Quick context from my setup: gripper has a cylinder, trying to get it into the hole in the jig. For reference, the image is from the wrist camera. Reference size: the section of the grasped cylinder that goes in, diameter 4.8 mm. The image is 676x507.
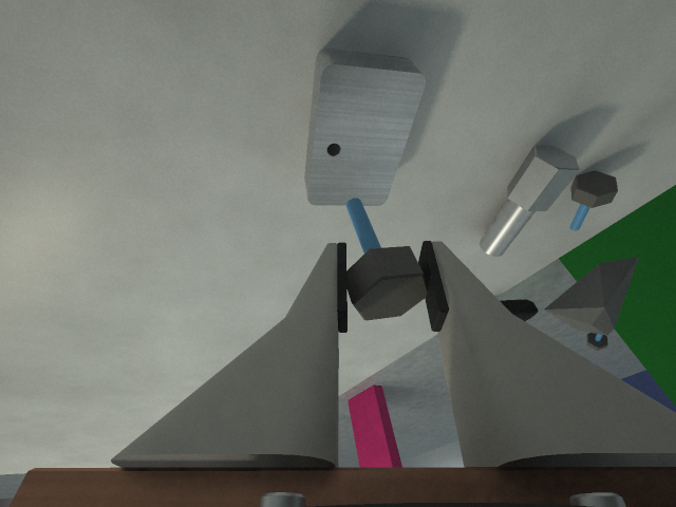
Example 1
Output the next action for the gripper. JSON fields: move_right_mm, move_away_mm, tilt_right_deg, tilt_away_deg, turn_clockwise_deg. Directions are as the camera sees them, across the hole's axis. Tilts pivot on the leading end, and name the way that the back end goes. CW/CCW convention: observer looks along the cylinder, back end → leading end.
{"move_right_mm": -1.2, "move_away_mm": 2.3, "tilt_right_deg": -4, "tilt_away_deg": -1, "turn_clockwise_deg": 0}
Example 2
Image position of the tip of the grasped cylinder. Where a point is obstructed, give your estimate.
x=353, y=204
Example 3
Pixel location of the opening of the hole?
x=333, y=149
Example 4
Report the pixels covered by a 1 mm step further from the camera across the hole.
2.4
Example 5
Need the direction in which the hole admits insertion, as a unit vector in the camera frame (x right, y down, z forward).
[-0.17, -0.75, 0.65]
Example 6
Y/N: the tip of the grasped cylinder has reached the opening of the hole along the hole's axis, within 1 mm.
No
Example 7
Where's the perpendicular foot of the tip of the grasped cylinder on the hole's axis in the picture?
x=351, y=210
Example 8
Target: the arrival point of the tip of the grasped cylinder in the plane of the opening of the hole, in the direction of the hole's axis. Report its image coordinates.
x=335, y=143
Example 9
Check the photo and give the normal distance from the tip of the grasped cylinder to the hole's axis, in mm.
3
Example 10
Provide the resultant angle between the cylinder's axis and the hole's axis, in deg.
3.6
